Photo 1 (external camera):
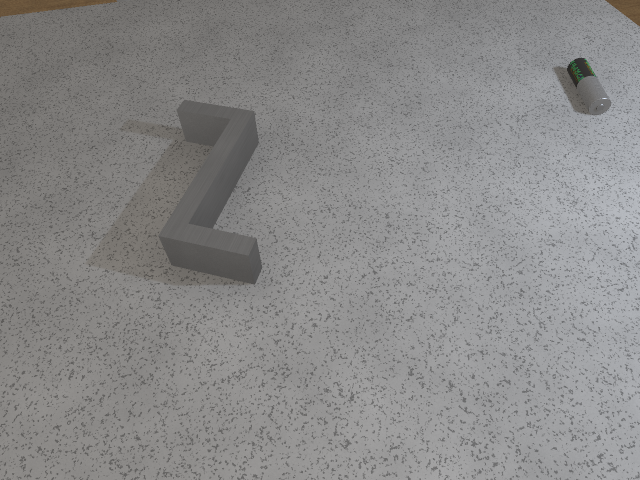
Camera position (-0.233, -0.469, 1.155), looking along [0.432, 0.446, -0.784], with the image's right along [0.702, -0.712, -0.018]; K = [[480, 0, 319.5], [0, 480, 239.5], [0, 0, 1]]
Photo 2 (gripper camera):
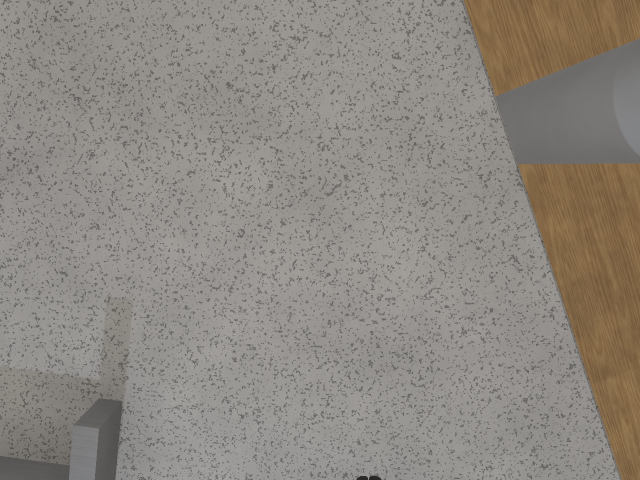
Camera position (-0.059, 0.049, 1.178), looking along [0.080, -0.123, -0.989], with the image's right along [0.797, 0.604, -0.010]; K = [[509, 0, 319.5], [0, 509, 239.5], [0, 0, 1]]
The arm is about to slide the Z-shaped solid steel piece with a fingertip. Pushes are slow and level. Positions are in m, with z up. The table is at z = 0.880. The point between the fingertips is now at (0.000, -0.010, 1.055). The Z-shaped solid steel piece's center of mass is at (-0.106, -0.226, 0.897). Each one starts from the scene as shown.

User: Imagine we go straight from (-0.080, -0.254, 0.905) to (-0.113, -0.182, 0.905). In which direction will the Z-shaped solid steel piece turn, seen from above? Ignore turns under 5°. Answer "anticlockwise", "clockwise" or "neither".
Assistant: anticlockwise

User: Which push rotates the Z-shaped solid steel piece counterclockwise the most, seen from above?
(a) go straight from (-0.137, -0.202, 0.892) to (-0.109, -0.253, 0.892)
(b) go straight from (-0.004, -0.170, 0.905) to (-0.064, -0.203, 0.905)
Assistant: (a)

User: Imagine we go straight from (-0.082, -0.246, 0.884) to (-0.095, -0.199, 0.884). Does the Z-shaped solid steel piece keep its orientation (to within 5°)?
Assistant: No

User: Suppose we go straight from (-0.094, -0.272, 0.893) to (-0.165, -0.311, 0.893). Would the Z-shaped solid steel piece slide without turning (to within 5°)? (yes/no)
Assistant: no

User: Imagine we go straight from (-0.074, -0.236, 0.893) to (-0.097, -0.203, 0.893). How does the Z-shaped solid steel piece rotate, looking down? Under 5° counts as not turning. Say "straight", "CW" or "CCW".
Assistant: CCW

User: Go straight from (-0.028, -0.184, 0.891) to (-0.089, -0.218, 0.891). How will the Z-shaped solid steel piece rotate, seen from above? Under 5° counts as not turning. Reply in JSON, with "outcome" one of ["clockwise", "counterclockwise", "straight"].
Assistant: {"outcome": "straight"}

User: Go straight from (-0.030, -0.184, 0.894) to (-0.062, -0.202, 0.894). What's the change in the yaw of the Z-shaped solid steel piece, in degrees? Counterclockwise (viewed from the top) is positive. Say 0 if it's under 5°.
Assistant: 0

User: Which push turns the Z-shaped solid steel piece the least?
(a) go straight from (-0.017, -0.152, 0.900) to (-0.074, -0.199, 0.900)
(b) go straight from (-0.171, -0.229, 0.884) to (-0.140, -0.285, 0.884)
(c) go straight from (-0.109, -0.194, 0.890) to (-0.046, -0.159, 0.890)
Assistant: (a)

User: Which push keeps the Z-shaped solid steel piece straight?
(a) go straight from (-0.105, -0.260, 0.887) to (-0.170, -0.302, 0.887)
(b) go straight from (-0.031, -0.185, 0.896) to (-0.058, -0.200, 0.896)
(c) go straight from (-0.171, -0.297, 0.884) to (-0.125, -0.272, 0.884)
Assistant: (b)

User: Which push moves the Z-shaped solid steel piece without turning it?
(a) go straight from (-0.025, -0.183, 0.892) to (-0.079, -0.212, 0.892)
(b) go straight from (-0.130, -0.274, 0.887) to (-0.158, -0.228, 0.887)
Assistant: (a)
